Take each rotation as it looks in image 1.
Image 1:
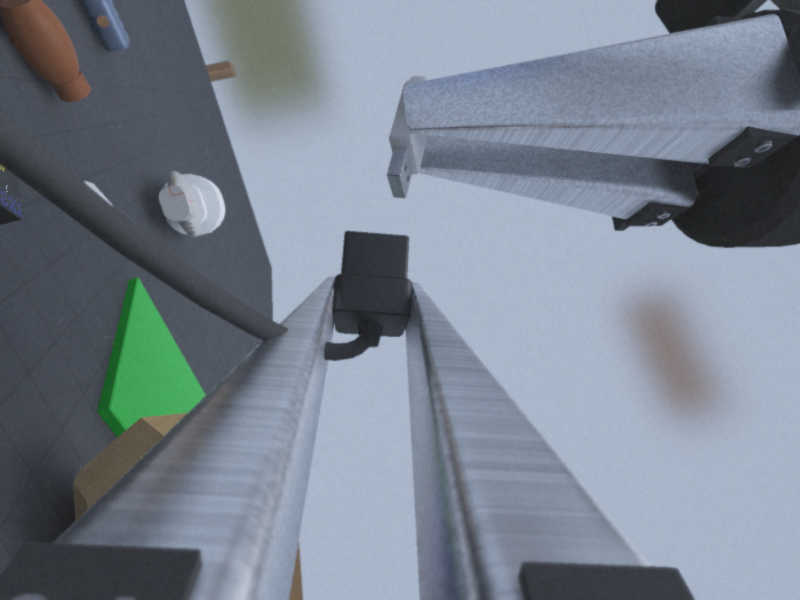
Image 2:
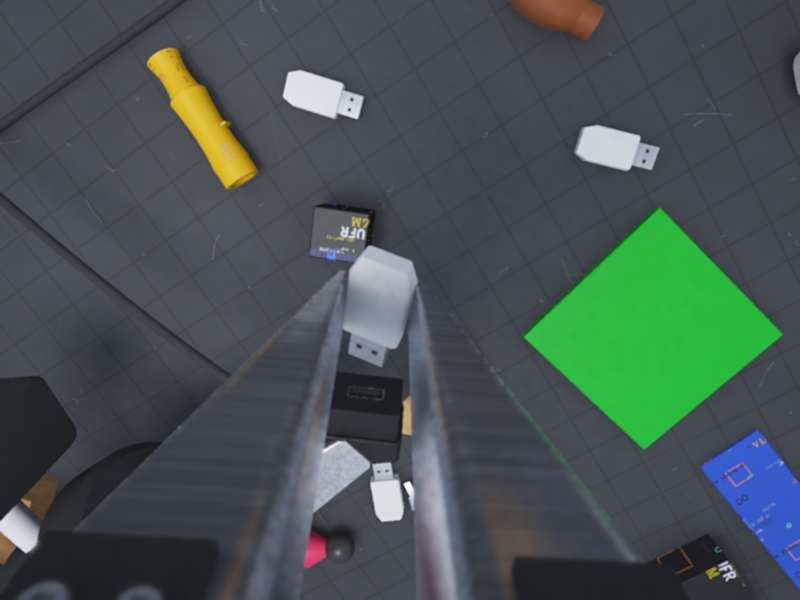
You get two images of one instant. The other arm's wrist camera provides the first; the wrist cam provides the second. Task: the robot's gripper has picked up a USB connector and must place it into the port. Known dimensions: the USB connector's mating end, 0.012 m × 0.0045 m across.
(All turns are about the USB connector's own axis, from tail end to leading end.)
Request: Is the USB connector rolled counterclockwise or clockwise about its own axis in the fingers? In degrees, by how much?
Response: Counterclockwise, 19°
